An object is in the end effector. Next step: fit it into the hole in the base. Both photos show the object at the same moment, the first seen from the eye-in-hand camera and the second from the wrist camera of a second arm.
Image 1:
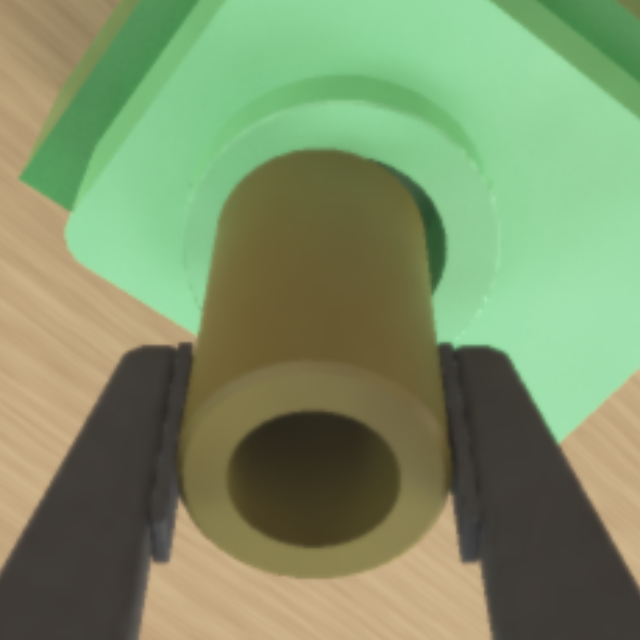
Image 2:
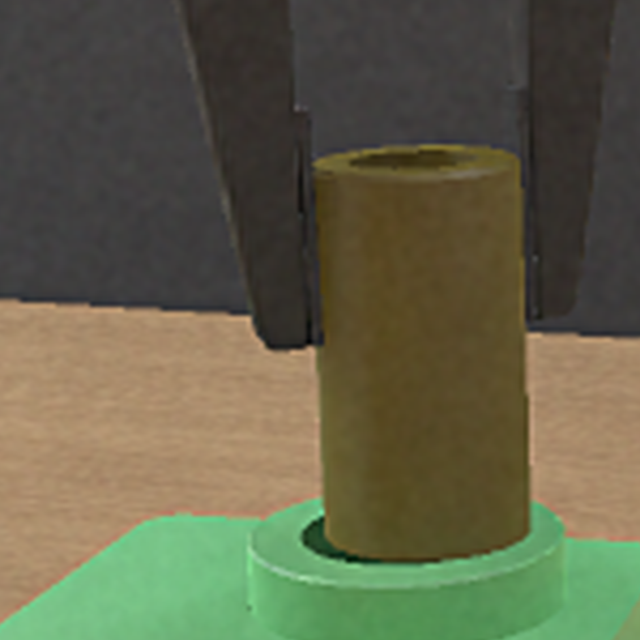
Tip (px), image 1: (320, 245)
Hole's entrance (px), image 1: (341, 253)
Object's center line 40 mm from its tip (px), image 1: (314, 440)
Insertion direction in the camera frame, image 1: [0.00, -0.55, 0.84]
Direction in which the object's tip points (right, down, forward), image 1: [0.01, -0.55, 0.84]
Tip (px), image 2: (428, 528)
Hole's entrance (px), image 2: (405, 531)
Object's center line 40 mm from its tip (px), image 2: (415, 211)
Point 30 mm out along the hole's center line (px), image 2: (393, 295)
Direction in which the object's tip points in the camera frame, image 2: [0.05, 0.98, 0.17]
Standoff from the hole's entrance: 0.3 mm
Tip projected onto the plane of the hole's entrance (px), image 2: (428, 530)
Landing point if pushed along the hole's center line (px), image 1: (320, 244)

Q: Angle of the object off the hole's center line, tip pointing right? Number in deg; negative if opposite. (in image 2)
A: -1

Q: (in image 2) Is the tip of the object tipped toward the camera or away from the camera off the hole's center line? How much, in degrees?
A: 0°

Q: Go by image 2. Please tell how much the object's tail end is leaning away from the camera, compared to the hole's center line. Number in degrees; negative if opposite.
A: 0
